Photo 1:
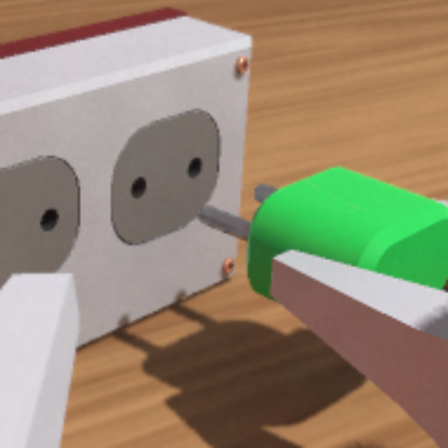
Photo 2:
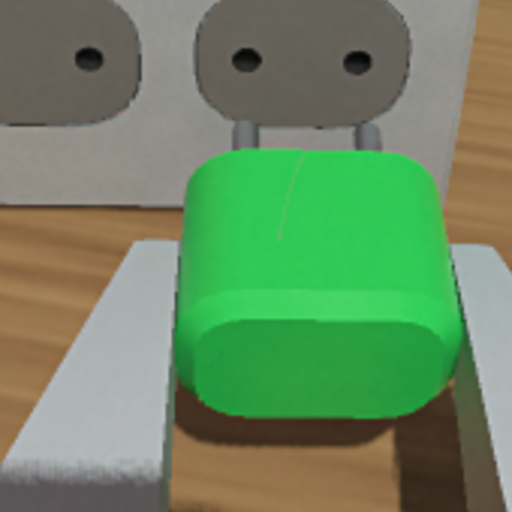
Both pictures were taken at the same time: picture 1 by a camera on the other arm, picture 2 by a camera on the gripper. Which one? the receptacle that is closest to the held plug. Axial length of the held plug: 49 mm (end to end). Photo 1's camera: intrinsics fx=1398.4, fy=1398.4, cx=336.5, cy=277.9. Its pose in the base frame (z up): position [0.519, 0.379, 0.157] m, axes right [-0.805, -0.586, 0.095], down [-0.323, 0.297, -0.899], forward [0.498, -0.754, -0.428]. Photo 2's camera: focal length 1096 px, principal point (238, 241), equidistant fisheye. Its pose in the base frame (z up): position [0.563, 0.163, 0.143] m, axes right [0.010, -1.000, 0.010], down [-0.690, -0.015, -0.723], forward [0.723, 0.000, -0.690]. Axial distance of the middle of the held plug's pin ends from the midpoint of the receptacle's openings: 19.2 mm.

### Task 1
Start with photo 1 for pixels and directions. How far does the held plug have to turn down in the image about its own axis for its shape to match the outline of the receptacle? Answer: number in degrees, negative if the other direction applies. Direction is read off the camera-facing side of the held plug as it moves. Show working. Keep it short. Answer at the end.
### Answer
Across its leading end, its midline runs from (231, 210) to (232, 193)
Matched to the receptacle, that would run from (231, 210) to (232, 193)
So it's rolled about 0°
So: 0
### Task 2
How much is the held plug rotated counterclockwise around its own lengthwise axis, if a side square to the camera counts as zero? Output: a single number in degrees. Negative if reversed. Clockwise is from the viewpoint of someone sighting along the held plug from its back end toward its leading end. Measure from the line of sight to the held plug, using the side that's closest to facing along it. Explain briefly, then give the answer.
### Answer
Across its leading end, its midline runs from (231, 210) to (232, 193)
Square to the camera, that would run from (228, 211) to (235, 193)
So it's rolled about 28° counterclockwise
So: 28
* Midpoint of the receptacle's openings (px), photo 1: (167, 177)
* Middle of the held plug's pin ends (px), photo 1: (231, 202)
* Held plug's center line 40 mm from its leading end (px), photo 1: (378, 260)
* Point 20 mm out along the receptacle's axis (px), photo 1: (234, 203)
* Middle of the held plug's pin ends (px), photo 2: (306, 130)
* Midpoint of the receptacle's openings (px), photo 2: (302, 61)
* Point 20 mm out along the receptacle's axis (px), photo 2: (306, 133)
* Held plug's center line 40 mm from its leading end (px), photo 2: (316, 320)
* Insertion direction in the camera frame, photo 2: [0.01, -0.69, 0.72]
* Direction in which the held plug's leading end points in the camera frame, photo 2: [0.01, -0.69, 0.72]
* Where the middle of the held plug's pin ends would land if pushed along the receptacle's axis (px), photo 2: (302, 61)
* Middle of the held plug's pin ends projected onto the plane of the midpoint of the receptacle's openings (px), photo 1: (167, 177)
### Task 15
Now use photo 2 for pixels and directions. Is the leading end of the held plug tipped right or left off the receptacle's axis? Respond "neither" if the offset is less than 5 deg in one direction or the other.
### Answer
neither
